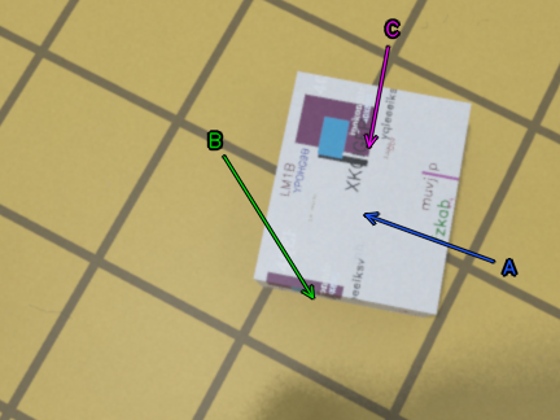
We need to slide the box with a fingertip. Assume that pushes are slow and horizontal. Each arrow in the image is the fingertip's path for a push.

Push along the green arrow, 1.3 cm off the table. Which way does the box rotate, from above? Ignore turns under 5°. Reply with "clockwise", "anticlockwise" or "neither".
anticlockwise
